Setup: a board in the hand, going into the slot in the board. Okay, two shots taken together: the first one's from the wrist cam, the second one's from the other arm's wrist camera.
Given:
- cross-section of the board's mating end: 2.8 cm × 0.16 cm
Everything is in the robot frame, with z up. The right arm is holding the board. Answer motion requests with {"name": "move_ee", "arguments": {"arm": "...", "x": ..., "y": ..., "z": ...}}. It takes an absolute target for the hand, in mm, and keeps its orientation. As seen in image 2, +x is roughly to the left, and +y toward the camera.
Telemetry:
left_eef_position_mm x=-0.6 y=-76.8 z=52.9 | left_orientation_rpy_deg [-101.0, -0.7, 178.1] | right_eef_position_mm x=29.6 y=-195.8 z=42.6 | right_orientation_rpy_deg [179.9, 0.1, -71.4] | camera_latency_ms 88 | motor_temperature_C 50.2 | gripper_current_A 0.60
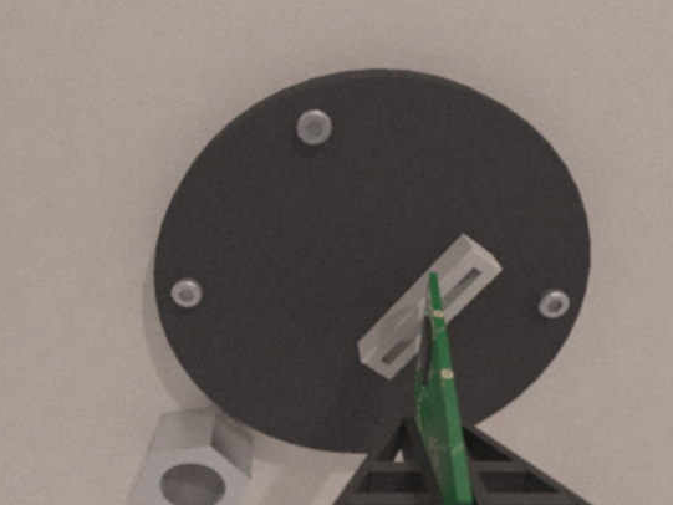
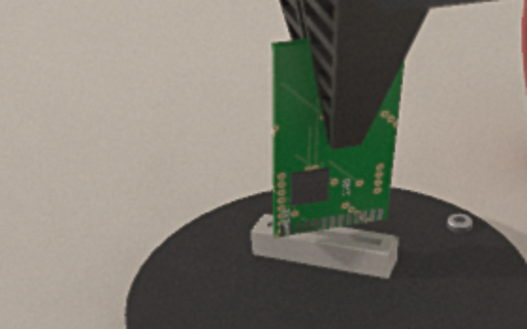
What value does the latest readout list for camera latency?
88 ms
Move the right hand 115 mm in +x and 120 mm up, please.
{"name": "move_ee", "arguments": {"arm": "right", "x": 144.6, "y": -195.8, "z": 162.6}}
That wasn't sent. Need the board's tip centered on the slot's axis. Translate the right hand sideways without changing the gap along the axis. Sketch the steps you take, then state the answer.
Now at x=29.6 y=-195.8 z=42.6
Move by x=1.8 y=-0.7 z=0.0
x: 29.6 + 1.8 = 31.4
y: -195.8 - 0.7 = -196.5
z: 42.6 + 0.0 = 42.6
So: {"name": "move_ee", "arguments": {"arm": "right", "x": 31.4, "y": -196.5, "z": 42.6}}
